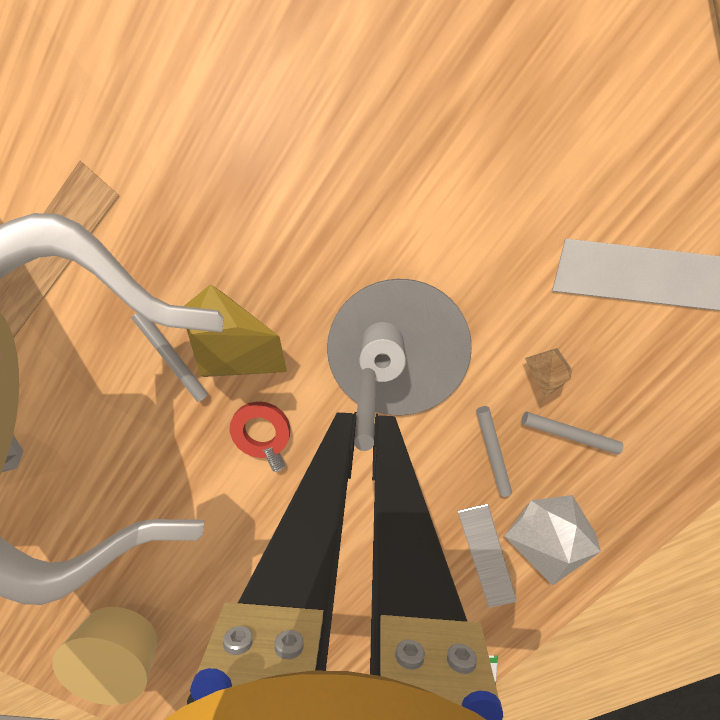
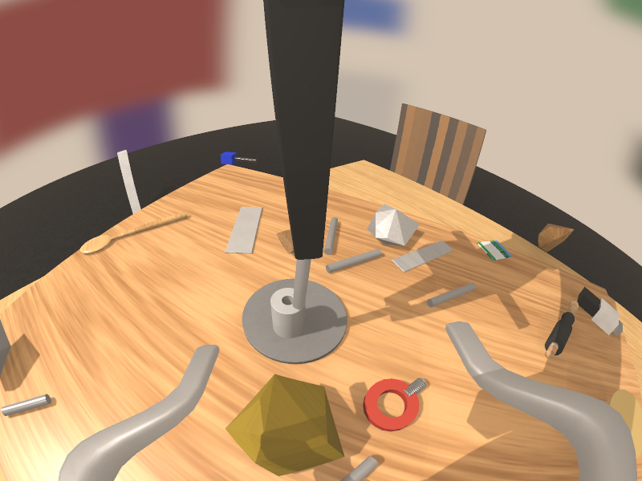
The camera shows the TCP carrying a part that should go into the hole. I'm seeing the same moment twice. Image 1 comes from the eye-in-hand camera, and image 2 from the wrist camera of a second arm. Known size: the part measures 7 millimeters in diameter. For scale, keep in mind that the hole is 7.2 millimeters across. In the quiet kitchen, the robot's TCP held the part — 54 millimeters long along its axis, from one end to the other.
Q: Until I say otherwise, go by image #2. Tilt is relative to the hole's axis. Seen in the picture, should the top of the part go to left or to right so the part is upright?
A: left

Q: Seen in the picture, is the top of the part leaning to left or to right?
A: right

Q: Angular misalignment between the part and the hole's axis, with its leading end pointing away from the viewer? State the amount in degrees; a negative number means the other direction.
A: -0.6

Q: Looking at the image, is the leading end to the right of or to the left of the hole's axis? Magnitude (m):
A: 0.0062 m right

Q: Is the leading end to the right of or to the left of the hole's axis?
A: Right

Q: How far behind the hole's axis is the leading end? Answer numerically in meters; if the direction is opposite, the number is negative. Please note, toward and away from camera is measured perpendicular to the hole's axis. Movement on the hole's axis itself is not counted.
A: -0.0058

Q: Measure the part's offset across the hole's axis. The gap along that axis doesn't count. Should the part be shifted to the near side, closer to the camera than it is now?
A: No
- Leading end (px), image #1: (368, 374)
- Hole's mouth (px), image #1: (382, 361)
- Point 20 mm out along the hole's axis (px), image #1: (382, 379)
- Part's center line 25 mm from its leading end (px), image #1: (366, 402)
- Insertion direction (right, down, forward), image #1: [0.04, -0.36, 0.93]
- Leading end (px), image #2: (298, 304)
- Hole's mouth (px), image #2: (288, 300)
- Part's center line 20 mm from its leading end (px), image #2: (301, 279)
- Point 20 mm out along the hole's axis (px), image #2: (287, 275)
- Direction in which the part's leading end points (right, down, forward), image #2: [-0.13, 0.80, 0.58]
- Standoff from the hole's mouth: 0.0028 m
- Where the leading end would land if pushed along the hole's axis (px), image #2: (298, 307)
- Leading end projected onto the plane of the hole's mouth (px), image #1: (368, 372)

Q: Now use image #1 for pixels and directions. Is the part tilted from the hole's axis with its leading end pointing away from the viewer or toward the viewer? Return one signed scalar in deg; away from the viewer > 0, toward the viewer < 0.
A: -3.3

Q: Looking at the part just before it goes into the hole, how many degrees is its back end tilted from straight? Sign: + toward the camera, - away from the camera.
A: -3.3°
